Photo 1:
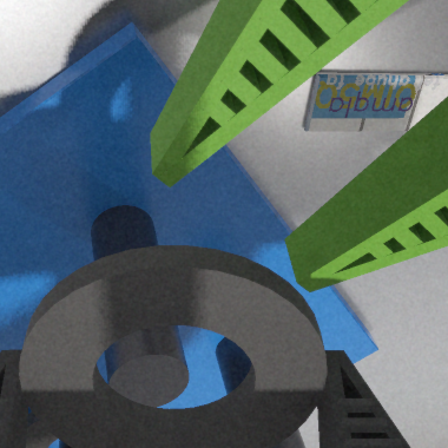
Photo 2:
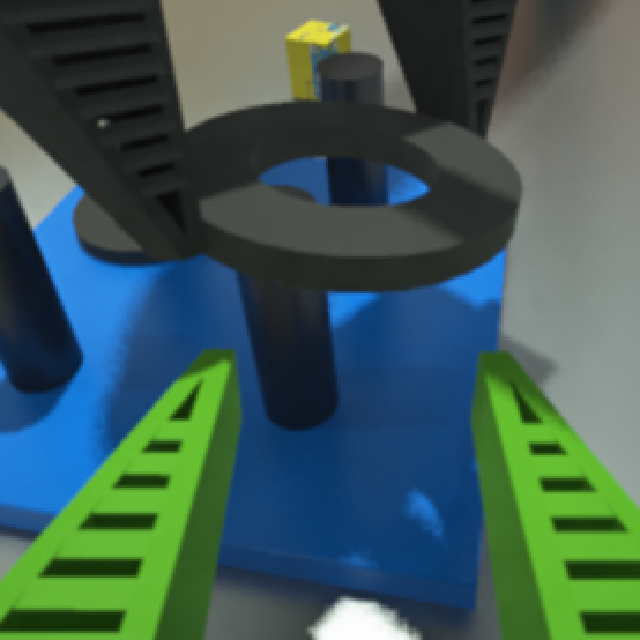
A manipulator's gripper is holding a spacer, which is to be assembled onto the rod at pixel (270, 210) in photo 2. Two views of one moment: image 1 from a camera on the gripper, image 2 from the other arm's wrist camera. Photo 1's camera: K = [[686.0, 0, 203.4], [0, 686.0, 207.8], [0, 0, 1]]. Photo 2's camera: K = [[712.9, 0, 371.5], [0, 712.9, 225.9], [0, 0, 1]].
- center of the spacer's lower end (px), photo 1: (174, 358)
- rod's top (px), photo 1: (149, 382)
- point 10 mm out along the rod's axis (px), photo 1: (156, 421)
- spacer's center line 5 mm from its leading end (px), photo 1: (174, 381)
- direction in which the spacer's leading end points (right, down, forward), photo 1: [-0.03, -0.59, 0.81]
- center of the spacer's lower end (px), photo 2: (343, 195)
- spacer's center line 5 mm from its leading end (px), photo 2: (345, 164)
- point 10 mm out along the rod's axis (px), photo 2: (263, 163)
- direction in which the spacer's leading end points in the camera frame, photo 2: [-0.08, 0.87, 0.49]
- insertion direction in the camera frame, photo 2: [0.05, 0.81, 0.59]
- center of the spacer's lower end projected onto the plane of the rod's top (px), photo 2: (350, 275)
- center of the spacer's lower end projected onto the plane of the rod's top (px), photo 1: (161, 296)
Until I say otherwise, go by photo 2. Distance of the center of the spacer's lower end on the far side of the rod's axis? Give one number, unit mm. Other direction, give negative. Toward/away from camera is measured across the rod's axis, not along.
-22
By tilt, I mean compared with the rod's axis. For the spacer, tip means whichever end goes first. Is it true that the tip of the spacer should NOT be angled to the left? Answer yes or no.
yes
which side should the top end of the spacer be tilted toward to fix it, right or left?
left
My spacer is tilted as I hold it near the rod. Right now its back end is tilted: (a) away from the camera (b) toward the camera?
a
